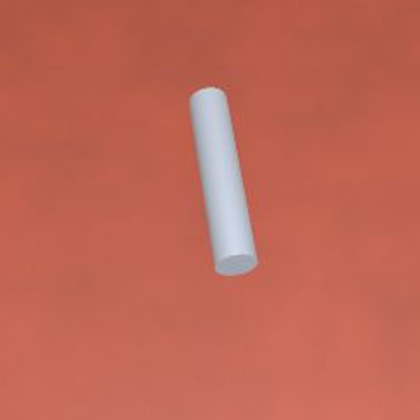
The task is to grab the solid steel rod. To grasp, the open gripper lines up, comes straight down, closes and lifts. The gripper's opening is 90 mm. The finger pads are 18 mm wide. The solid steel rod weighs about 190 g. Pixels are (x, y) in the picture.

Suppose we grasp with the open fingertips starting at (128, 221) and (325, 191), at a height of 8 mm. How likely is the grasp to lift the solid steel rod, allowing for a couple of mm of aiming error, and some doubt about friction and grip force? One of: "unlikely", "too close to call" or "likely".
likely
